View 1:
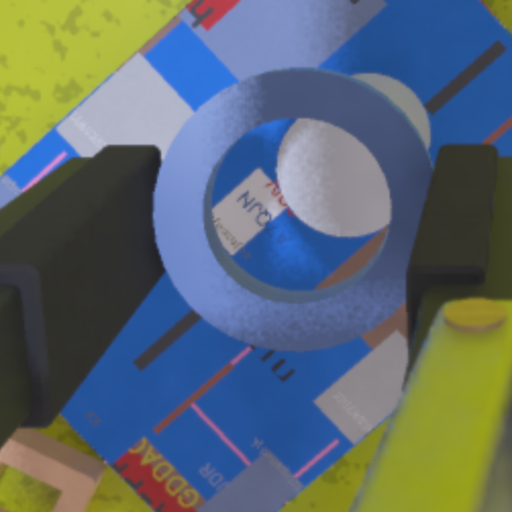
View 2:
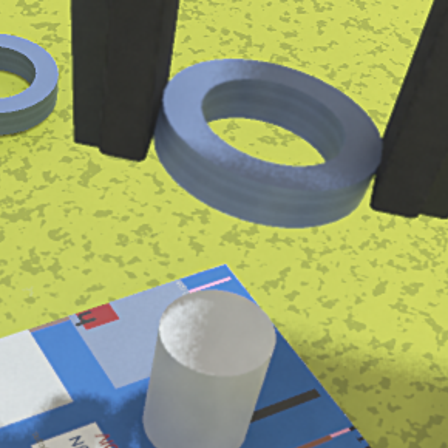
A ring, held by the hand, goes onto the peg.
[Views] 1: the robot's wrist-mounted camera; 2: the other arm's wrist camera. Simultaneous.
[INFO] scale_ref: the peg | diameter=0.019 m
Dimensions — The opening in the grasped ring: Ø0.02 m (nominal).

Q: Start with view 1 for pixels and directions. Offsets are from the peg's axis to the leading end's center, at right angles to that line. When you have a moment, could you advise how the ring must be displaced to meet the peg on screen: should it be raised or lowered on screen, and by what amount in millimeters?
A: Lowered, 3.6 mm
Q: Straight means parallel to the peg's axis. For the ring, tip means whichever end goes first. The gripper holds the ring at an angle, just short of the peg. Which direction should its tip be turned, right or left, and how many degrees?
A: Right, 5 degrees
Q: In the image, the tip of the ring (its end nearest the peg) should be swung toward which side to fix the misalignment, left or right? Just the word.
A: right
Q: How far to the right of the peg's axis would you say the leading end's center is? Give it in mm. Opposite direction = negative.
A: -0.2
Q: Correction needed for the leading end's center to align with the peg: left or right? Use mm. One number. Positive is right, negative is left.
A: 0.2
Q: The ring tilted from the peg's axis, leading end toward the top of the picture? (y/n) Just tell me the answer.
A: no
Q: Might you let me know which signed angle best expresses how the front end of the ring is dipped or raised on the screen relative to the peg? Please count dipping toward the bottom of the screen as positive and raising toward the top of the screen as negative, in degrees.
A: +6°
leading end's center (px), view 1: (302, 202)
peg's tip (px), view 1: (346, 169)
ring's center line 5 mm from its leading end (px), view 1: (298, 209)
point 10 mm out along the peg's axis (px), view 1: (334, 188)
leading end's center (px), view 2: (259, 160)
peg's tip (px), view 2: (217, 331)
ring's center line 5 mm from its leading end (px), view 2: (271, 126)
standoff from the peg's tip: 30.1 mm
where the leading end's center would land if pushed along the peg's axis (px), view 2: (220, 316)
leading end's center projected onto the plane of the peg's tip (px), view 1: (344, 143)
